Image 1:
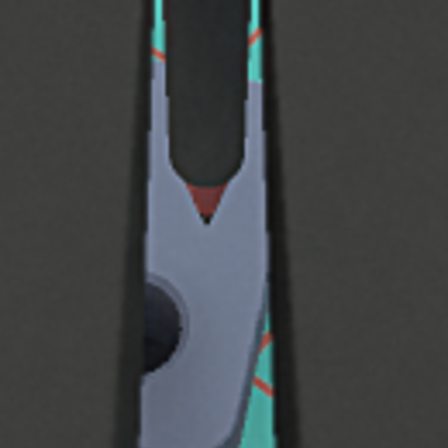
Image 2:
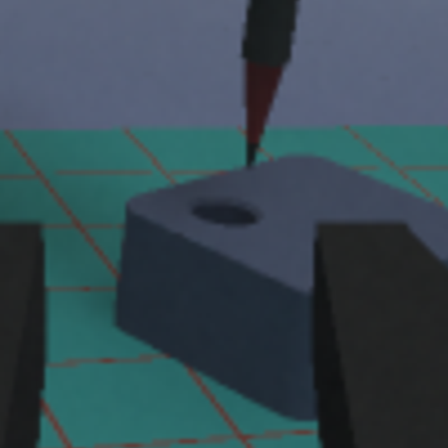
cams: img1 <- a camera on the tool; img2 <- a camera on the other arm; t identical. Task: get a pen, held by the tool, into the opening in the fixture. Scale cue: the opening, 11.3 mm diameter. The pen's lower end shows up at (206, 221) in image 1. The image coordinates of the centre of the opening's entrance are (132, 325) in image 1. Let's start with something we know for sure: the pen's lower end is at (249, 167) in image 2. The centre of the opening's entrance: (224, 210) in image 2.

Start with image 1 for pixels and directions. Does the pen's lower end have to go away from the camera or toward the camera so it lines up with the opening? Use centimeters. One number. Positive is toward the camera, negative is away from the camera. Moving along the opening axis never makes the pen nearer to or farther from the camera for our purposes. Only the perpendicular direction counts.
+0.70
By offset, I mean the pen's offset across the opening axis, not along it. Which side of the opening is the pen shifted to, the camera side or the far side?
The far side, 7.0 mm.
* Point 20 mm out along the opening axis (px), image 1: (125, 261)
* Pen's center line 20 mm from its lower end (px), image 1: (206, 145)
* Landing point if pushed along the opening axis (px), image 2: (239, 237)
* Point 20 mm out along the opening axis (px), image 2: (240, 98)
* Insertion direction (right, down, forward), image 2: [-0.12, 0.90, 0.42]
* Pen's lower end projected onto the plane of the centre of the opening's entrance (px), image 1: (206, 261)
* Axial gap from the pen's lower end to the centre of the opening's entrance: 1.22 cm
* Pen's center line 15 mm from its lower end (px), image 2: (262, 78)
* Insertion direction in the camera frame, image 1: [0.00, 0.56, 0.83]
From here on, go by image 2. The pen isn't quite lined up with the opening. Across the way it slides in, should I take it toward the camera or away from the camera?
away
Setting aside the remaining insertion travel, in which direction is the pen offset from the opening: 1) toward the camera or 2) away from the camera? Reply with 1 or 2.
1
